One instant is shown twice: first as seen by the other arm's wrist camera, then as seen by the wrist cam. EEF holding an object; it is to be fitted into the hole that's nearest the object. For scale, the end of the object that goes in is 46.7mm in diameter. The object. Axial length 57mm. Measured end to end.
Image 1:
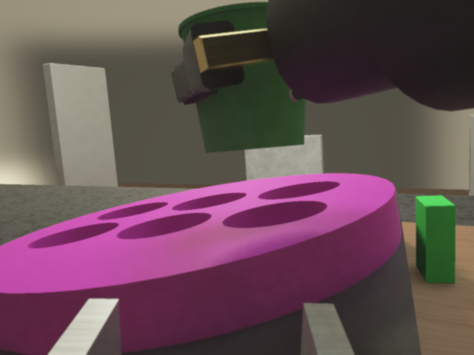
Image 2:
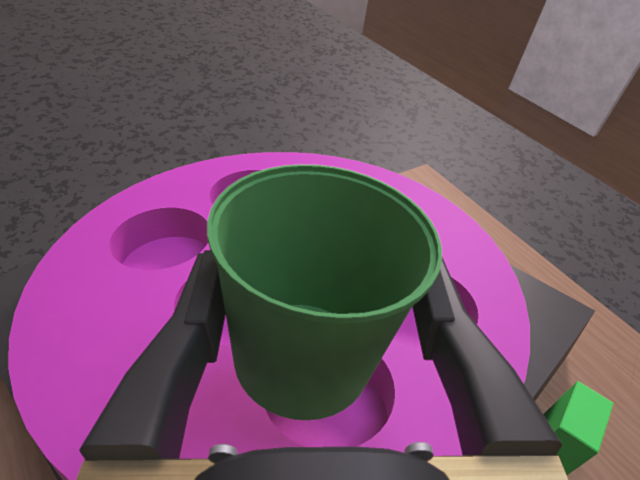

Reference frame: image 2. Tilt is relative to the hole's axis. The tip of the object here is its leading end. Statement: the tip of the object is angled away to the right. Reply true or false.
false

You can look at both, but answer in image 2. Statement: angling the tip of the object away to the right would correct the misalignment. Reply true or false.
true

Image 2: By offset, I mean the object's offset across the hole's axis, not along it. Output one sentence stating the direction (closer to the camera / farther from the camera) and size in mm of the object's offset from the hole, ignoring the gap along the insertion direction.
The object is 12.1 mm closer to the camera.

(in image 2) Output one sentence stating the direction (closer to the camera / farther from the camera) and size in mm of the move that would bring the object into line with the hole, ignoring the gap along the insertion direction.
Move it 12.1 mm farther from the camera.

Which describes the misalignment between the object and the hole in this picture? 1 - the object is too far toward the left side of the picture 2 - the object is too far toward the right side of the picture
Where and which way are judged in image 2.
1

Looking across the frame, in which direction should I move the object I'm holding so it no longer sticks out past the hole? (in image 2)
To the right.
